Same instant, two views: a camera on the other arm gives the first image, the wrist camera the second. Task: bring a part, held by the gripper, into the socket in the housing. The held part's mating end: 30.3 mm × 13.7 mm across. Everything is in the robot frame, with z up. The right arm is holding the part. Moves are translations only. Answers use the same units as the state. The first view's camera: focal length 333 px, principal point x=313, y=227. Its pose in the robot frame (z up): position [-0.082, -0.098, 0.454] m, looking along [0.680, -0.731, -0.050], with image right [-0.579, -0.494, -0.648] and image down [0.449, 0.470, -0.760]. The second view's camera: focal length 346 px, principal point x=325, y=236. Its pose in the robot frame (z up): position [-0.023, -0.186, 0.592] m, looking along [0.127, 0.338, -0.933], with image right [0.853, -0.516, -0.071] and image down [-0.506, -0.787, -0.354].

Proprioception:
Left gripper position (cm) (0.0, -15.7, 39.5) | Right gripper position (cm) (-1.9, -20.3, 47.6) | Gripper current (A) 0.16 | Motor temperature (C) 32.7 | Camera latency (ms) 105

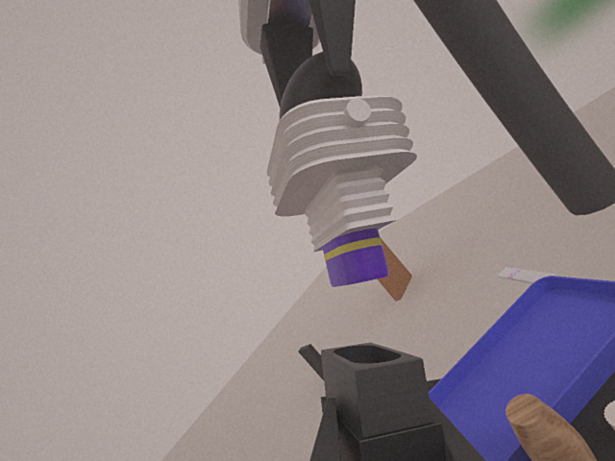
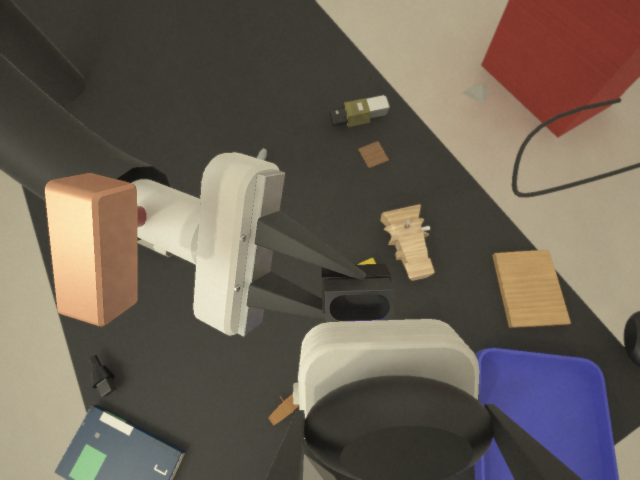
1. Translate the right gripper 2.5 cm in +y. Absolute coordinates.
(-1.9, -17.8, 47.6)

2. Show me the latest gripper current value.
0.16 A
